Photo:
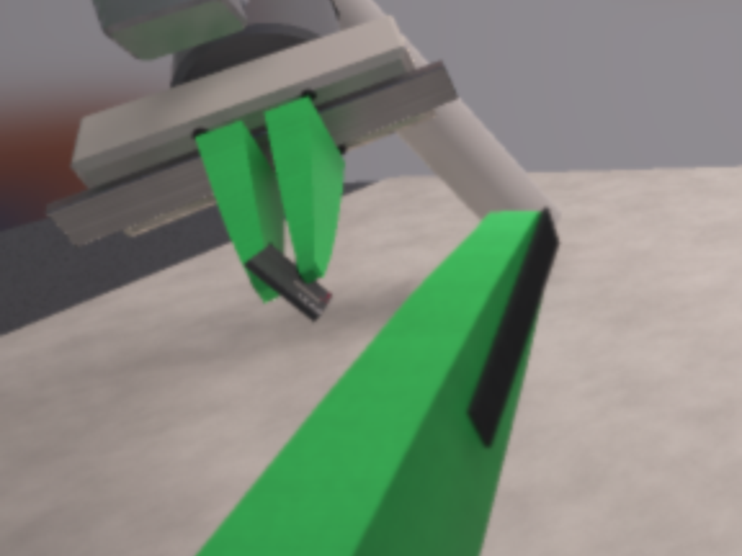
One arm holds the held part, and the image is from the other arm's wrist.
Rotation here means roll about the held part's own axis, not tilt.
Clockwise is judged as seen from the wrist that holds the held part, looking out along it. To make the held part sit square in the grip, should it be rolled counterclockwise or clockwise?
counterclockwise
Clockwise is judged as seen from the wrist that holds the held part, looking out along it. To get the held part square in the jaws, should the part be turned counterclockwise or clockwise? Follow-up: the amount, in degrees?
counterclockwise, 21.5°
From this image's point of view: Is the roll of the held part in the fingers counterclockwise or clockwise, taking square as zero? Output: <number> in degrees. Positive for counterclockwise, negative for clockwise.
21.5
